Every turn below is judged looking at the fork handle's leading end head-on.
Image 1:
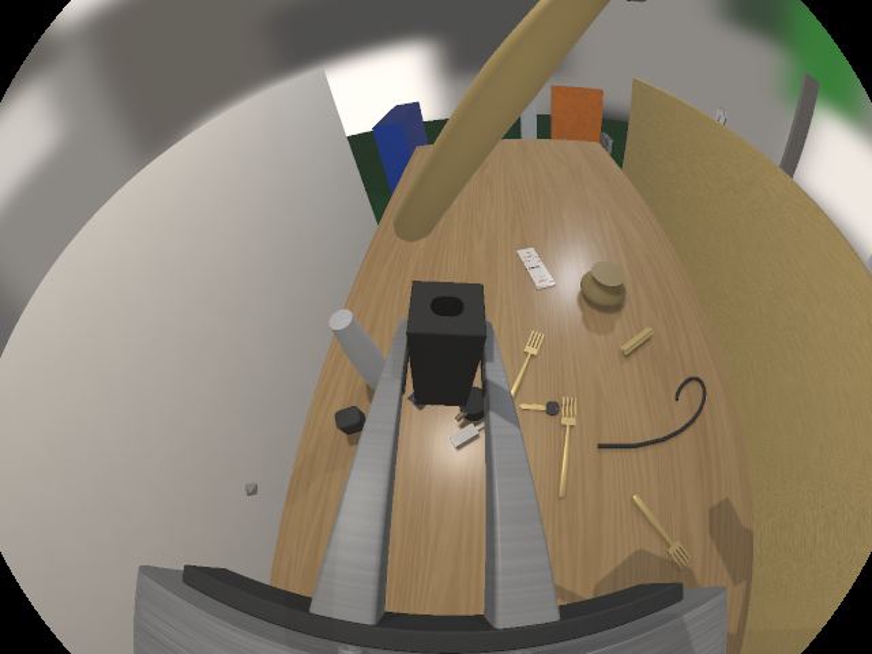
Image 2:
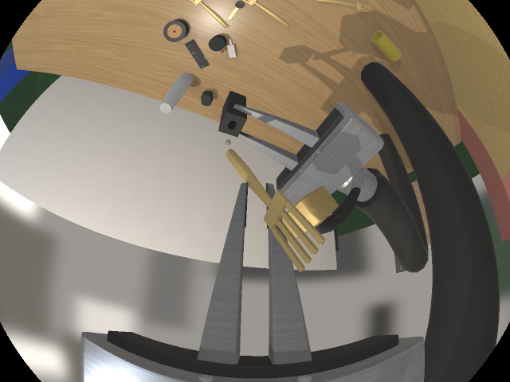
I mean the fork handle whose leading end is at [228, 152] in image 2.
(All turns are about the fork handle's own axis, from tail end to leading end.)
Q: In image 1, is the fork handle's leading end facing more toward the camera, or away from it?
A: away
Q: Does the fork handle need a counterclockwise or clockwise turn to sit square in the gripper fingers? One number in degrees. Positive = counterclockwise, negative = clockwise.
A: -20
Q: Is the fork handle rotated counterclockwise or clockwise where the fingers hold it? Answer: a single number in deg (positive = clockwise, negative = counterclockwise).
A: -20
